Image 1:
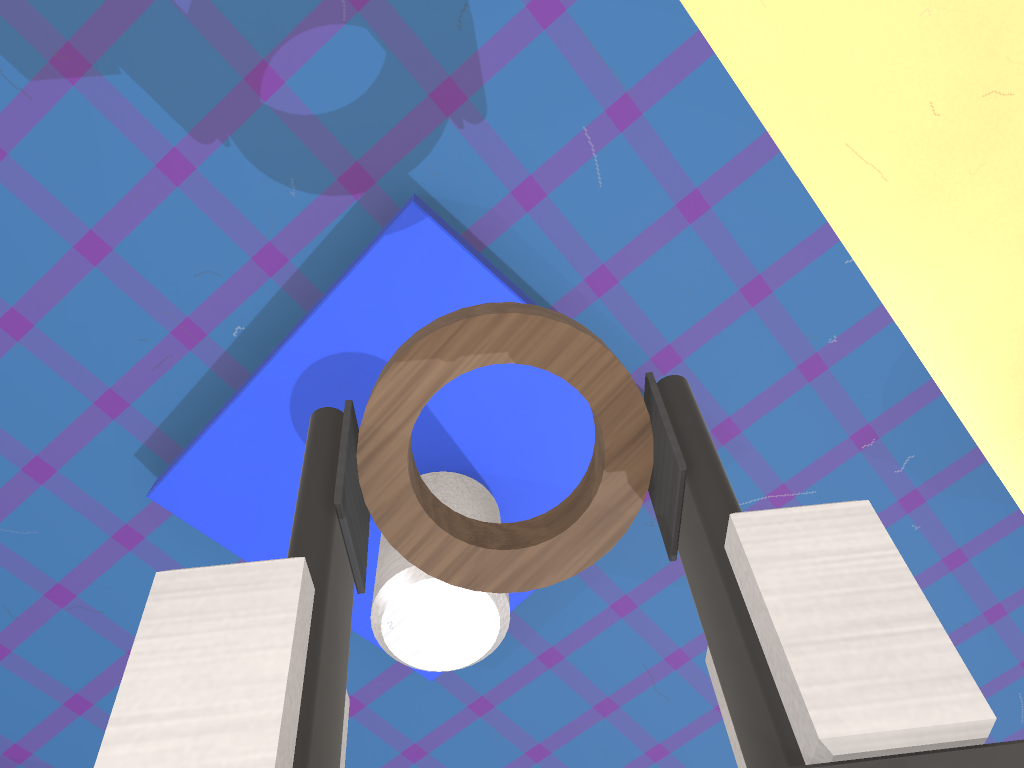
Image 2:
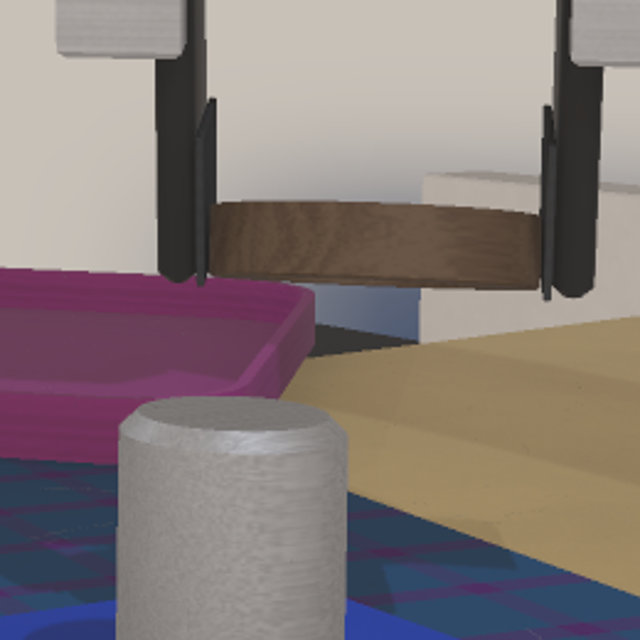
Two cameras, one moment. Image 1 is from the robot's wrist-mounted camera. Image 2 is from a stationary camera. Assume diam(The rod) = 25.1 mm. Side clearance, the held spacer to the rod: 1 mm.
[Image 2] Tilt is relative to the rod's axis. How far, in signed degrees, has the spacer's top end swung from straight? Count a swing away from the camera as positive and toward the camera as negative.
+8.8°

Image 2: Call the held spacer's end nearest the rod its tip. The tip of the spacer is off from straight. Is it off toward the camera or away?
toward

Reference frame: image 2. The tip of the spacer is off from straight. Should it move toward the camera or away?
away

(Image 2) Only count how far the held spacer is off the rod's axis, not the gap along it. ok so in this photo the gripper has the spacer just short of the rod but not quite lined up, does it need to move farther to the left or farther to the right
farther to the left

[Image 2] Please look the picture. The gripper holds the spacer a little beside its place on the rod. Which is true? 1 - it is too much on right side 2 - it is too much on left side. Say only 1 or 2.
1

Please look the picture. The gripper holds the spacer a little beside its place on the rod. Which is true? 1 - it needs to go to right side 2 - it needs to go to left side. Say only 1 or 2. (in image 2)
2

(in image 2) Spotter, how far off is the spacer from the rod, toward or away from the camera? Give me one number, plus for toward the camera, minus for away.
-40.7 mm

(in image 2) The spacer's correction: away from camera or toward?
Toward the camera.
